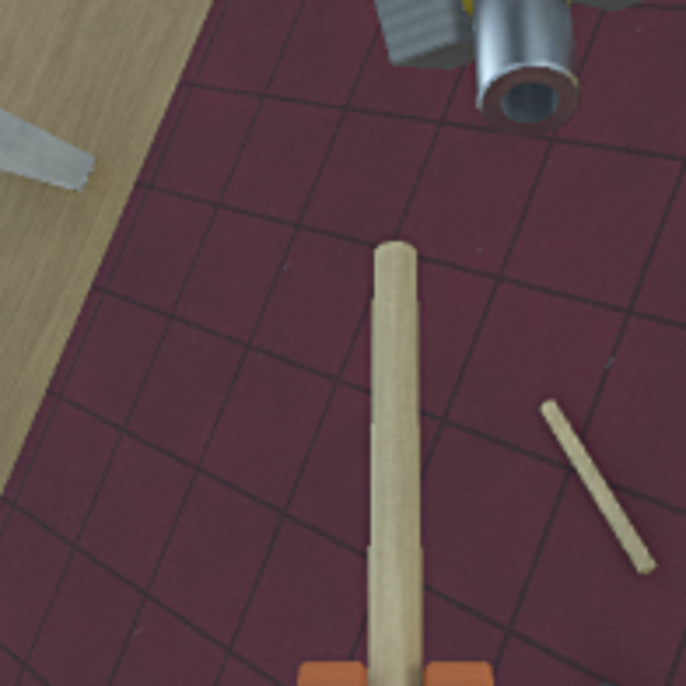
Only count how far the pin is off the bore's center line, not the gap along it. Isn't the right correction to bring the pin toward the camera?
Yes
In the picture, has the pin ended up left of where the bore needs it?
Yes
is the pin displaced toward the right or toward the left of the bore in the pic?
toward the left
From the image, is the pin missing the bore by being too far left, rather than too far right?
Yes
